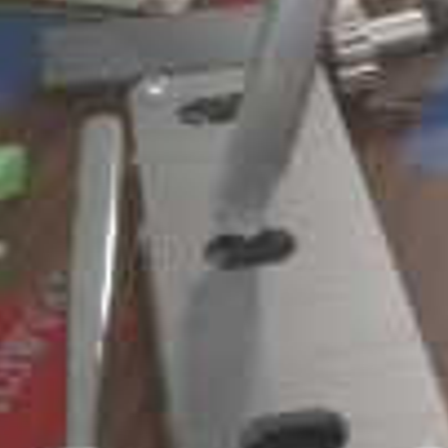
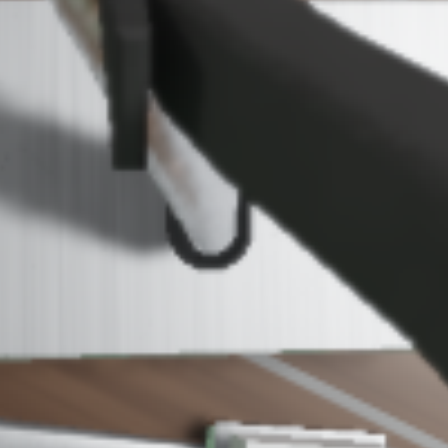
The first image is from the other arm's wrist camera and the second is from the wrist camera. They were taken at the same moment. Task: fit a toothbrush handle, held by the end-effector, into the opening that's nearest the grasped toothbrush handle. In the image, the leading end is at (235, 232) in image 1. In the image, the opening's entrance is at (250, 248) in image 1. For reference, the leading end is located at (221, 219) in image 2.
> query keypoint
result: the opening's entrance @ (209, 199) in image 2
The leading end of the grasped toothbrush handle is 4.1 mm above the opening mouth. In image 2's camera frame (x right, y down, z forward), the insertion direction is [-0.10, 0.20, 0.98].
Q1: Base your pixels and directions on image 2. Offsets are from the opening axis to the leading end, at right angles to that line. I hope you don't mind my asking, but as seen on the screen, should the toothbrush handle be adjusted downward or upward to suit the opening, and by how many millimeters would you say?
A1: Upward, 2.3 mm
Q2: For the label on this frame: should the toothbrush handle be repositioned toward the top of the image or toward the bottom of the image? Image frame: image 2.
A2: Top
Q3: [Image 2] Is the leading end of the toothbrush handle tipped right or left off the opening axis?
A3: Right
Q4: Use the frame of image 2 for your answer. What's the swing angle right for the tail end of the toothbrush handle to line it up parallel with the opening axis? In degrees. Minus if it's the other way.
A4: 23
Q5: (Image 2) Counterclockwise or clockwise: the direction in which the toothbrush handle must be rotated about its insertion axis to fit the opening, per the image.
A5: counterclockwise
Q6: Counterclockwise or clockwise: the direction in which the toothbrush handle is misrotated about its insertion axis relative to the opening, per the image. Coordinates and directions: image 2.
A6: clockwise
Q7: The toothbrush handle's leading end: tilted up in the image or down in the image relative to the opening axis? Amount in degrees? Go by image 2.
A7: Down, 23°
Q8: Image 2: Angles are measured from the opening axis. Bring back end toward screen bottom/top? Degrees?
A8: Toward screen bottom, 23°
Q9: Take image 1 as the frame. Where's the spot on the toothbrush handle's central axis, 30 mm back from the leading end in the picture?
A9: (284, 62)
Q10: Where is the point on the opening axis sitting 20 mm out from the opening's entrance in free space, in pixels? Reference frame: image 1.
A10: (241, 152)
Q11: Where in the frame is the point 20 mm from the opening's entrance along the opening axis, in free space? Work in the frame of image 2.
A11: (250, 196)
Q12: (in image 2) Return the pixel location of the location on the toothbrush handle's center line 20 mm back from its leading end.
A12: (179, 140)
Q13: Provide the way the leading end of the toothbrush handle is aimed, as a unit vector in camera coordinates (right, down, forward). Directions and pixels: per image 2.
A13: [0.31, 0.55, 0.77]
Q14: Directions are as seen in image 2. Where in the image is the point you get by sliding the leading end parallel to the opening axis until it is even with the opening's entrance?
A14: (213, 219)
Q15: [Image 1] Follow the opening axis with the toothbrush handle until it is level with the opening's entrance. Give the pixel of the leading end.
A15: (237, 251)
